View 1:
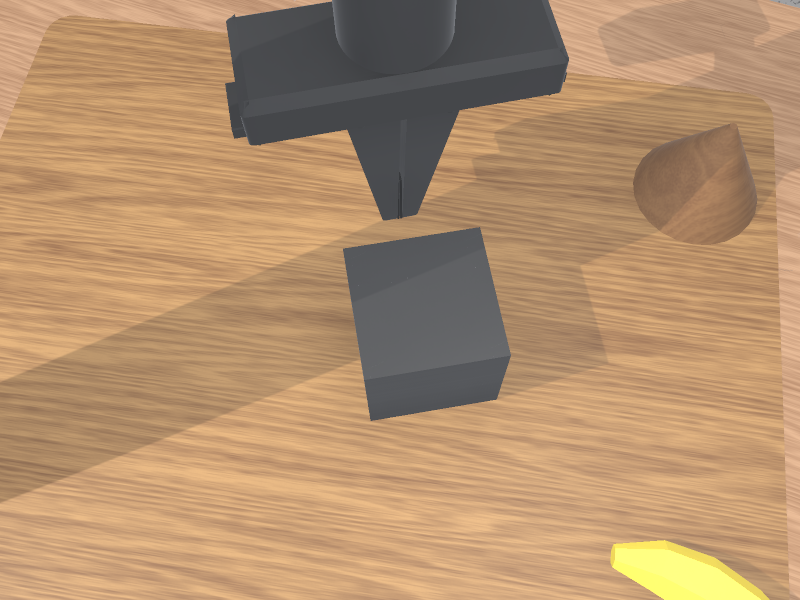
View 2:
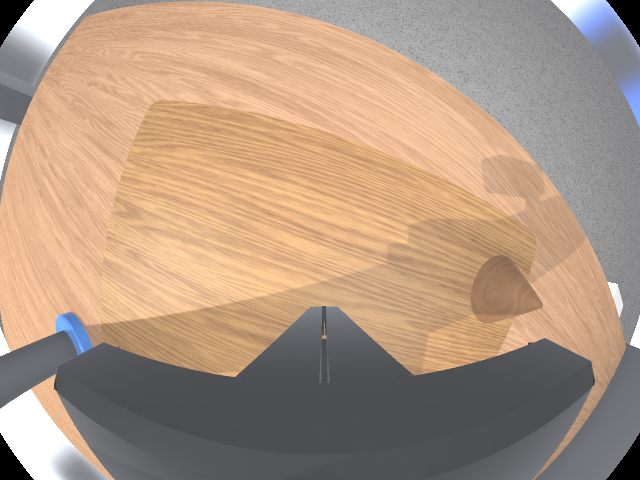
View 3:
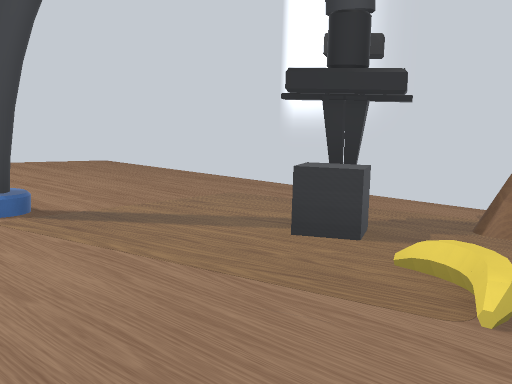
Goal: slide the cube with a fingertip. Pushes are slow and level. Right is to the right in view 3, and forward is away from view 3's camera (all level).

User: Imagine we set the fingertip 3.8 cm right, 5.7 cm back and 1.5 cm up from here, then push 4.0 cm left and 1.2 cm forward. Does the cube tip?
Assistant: No.
